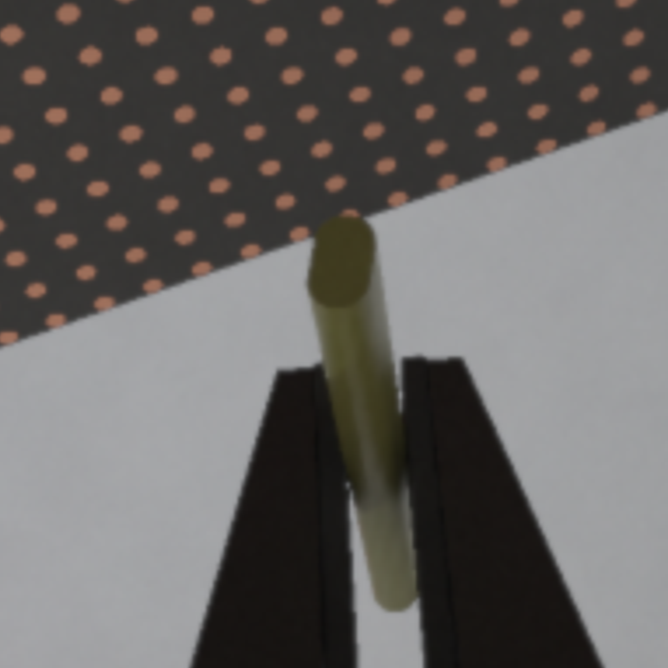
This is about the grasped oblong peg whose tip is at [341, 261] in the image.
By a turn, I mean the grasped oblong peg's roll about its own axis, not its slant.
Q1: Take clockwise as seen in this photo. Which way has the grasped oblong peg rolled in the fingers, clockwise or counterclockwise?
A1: Clockwise
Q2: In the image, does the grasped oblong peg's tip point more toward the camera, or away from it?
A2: Toward
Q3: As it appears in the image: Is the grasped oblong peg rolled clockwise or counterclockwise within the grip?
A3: Clockwise
